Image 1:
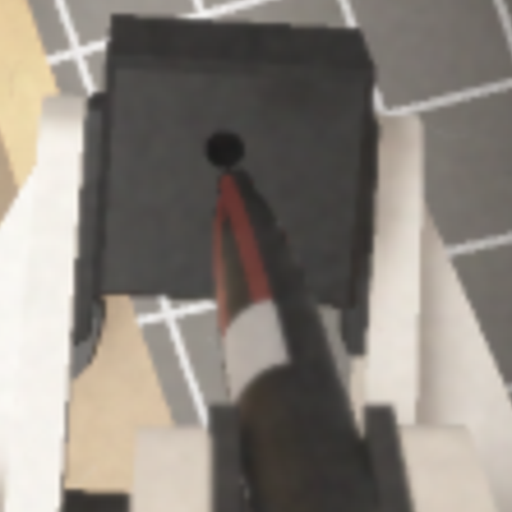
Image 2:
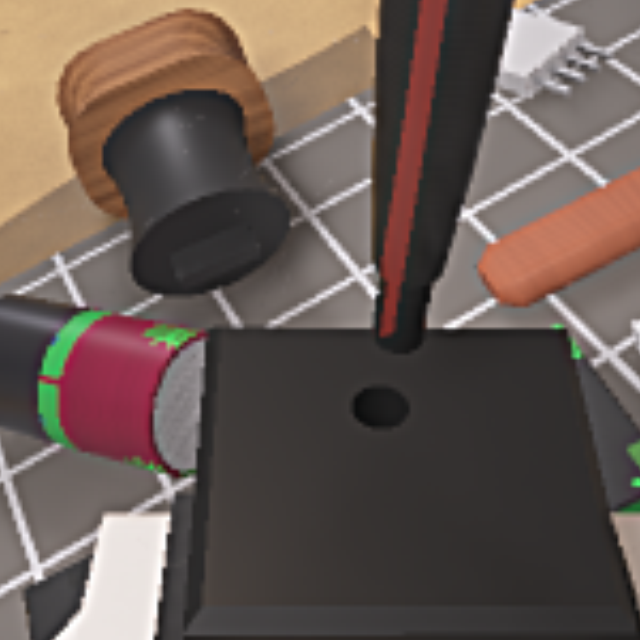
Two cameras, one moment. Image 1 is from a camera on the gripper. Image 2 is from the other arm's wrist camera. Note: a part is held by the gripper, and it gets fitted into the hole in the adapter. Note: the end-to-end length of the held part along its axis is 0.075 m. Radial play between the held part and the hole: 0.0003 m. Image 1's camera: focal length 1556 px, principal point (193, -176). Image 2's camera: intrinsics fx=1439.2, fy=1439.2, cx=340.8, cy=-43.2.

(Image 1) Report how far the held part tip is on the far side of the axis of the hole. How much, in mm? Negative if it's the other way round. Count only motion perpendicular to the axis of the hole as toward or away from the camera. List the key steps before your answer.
Image 1: tip at (234, 184), hole at (224, 149)
Image 2: tip at (397, 336), hole at (380, 407)
Let g be the gap along the axis, d the offset away from image 1's camera, and s the offset to the right in image 1
s ≈ 0.7 mm
In image 1 it looks 3.4 mm out along the axis: 0.36 g + 0.93 d - 0.01 s = 3.4
In image 2 it looks 4.7 mm out along the axis: 0.69 g - 0.7 d + 0.17 s = 4.7
Solving: g = 7.4 mm, d = 0.8 mm
=> 0.8
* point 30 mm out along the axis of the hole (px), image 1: (233, 279)
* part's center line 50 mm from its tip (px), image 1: (304, 464)
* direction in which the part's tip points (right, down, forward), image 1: [-0.07, -0.15, 0.99]
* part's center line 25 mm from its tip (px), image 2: (442, 24)
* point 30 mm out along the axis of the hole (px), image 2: (401, 55)
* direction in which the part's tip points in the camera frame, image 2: [-0.09, 0.88, 0.47]
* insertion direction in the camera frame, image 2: [-0.03, 0.87, 0.48]
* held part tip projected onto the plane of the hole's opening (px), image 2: (392, 414)
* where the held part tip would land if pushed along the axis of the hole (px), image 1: (232, 156)
